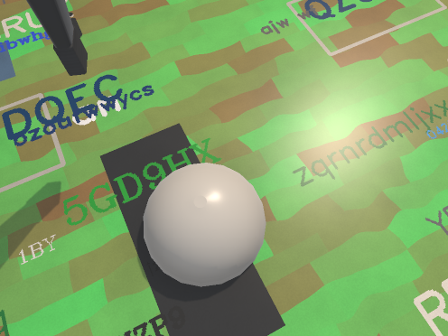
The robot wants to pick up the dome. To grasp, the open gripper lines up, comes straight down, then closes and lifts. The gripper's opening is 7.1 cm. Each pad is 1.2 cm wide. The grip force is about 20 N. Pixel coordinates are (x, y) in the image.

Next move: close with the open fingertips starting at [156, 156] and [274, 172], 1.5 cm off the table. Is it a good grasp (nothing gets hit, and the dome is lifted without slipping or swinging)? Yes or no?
No
